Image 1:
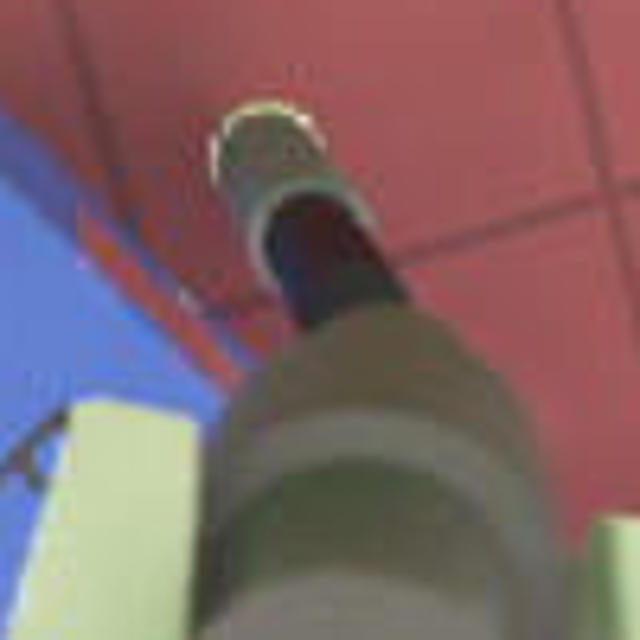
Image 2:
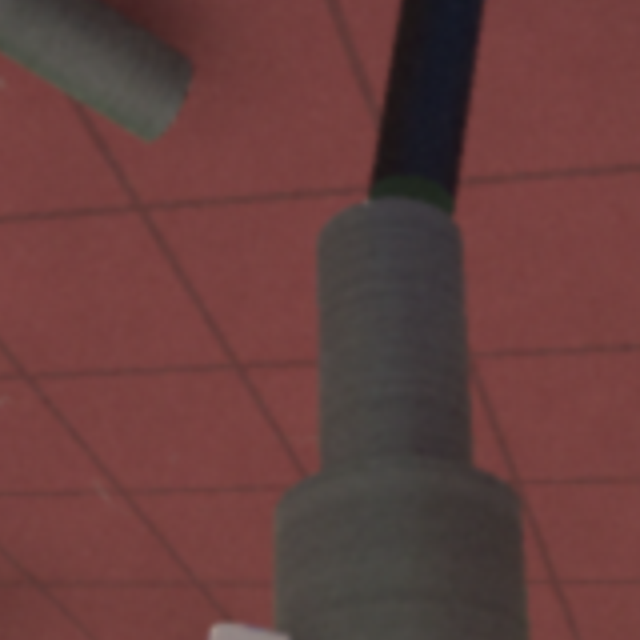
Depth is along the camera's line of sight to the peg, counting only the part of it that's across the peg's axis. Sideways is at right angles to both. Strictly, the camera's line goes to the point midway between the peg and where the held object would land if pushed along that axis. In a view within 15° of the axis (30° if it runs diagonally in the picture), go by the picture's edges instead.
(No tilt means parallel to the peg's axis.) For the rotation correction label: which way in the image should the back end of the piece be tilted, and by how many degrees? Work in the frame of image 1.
Right, 7°
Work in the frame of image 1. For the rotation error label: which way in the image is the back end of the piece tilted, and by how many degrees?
Left, 7°
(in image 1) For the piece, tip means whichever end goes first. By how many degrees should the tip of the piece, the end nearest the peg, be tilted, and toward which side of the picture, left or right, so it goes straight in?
7° to the left
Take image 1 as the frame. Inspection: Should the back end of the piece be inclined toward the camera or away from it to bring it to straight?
The back end should be inclined 6° away from the camera.
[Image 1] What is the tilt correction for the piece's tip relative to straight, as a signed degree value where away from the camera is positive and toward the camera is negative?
-6°
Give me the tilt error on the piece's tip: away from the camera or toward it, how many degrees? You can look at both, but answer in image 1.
Away from the camera, 6°
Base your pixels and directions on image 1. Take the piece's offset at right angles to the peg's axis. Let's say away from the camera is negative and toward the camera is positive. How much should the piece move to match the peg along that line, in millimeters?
+3.3 mm
